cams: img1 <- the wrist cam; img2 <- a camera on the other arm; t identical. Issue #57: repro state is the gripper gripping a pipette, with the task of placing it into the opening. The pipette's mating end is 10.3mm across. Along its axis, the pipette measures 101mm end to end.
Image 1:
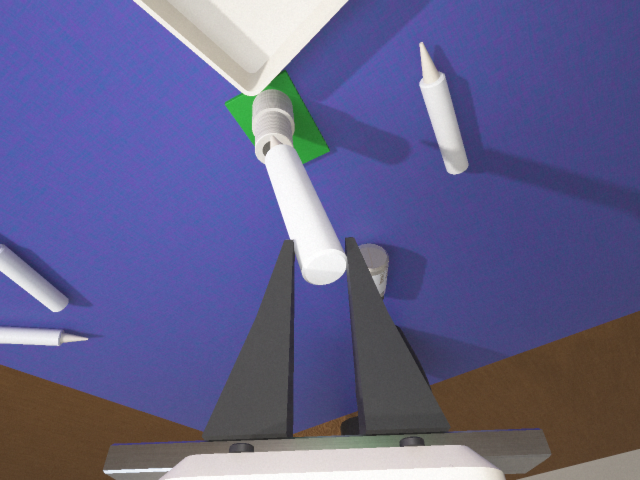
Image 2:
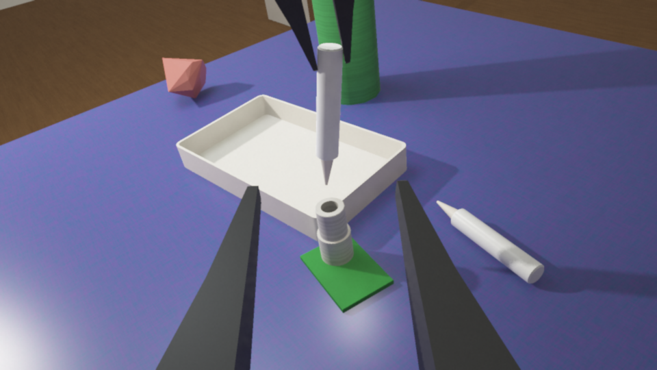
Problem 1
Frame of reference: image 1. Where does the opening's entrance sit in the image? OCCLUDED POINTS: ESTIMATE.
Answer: (274, 150)
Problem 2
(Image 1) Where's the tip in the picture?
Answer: (272, 137)
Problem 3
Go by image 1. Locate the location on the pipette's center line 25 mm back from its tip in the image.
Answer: (281, 160)
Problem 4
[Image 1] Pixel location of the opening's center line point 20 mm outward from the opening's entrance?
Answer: (275, 171)
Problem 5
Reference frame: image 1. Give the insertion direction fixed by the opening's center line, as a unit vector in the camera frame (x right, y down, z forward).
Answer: [-0.10, -0.71, 0.70]
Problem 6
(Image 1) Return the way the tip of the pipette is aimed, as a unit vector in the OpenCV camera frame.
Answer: [-0.26, -0.62, 0.74]
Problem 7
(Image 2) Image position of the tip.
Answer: (326, 184)
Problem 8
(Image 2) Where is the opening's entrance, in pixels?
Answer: (329, 206)
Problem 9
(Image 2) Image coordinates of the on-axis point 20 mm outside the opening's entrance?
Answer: (325, 184)
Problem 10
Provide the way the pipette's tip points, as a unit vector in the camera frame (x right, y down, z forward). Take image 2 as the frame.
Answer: [-0.03, 0.85, 0.53]
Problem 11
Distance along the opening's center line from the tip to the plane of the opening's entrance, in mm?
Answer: 9.4 mm
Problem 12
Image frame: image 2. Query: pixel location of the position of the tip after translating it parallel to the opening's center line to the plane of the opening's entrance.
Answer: (328, 194)
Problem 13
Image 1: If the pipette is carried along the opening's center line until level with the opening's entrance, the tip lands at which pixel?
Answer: (272, 127)
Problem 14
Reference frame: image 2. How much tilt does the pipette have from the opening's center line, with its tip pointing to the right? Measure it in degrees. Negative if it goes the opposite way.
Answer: -9
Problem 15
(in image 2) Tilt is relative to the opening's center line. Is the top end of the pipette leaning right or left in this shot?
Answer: Right.
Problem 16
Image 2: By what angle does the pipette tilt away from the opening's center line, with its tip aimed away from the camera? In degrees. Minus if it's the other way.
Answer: -5
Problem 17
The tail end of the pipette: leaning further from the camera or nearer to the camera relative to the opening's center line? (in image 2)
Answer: Further
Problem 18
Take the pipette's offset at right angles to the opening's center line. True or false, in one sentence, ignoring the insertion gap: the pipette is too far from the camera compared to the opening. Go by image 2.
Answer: True, it is too far from the camera.
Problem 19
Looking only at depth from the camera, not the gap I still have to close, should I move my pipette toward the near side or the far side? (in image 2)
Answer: Toward the near side.
